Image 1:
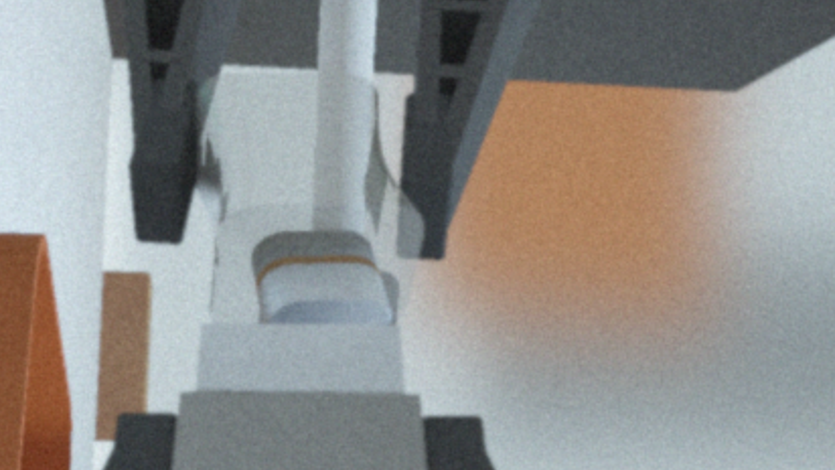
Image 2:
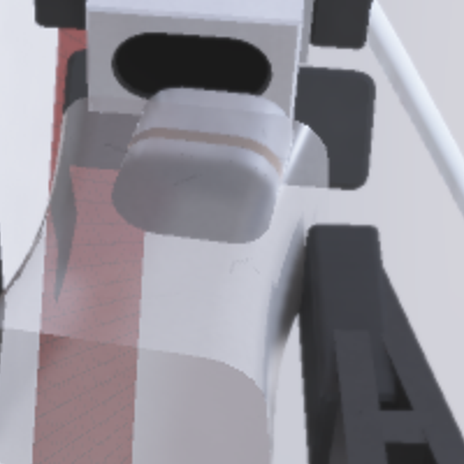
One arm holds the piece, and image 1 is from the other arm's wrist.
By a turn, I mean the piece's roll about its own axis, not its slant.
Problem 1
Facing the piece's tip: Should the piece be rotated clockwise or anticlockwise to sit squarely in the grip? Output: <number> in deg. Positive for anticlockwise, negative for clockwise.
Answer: 6

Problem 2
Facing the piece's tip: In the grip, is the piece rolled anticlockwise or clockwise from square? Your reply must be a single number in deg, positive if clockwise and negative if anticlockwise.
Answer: 6
